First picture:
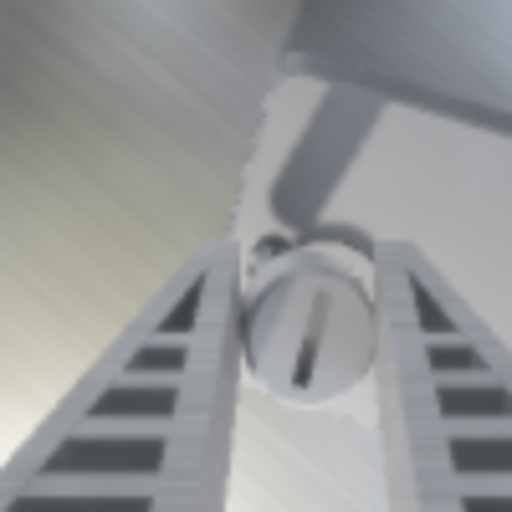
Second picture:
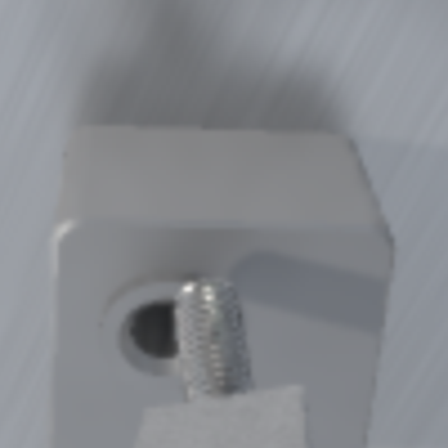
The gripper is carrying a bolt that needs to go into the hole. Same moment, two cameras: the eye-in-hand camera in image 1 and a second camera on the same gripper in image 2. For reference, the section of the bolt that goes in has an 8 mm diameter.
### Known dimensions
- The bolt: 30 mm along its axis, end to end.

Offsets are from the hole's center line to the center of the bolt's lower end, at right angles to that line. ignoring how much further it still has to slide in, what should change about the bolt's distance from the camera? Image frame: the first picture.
make it farther

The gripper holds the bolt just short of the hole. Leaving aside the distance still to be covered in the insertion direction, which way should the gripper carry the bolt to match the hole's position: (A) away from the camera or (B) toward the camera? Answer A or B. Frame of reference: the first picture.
A

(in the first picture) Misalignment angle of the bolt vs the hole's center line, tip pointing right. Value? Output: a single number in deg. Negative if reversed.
-9.6

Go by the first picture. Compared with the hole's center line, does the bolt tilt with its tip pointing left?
yes
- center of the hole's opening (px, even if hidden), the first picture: (325, 305)
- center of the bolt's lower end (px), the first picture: (273, 262)
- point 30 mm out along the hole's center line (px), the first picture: (329, 387)
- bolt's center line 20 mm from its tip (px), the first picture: (297, 309)
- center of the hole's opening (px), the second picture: (165, 338)
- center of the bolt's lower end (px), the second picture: (207, 301)
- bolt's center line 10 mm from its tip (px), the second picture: (215, 366)
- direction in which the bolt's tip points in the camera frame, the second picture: [-0.10, -0.49, 0.86]
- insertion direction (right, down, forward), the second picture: [-0.07, -0.35, 0.94]
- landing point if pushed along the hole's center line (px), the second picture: (205, 280)
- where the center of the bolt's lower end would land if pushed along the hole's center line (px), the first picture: (274, 253)
